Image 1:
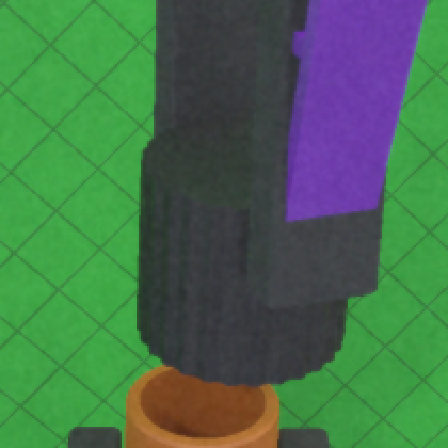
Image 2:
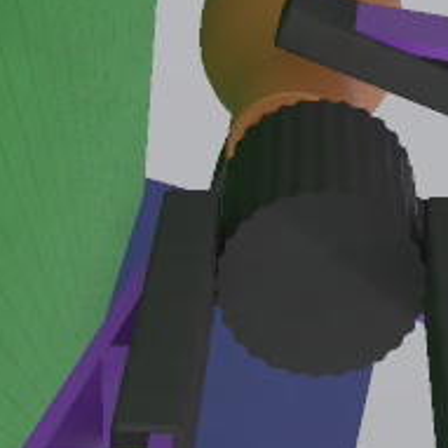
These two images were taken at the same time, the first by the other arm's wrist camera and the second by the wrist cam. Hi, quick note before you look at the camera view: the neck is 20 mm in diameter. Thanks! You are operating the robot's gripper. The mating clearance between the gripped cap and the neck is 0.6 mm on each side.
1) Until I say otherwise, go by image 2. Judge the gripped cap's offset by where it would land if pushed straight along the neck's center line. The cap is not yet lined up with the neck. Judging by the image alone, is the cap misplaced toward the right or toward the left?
Toward the right

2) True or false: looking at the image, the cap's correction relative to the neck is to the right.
False

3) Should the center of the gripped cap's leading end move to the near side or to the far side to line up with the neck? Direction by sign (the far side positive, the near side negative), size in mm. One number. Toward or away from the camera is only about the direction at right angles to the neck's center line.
3.2

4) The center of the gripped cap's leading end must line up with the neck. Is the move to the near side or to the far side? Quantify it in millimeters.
3.2 mm to the far side

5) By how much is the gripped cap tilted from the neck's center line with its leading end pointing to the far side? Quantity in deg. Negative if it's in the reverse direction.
0
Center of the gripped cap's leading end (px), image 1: [240, 325]
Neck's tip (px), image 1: [202, 399]
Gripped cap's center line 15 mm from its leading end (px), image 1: [246, 217]
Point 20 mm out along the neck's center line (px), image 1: [207, 261]
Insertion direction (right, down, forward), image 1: [-0.03, 0.95, 0.30]
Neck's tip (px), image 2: [293, 155]
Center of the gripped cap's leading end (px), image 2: [319, 184]
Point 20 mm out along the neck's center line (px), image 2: [288, 234]
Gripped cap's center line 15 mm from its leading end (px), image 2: [320, 248]
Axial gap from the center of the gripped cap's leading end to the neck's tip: 12.6 mm
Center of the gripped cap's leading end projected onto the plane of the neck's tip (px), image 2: [320, 136]
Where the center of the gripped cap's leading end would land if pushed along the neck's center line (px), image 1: [236, 412]
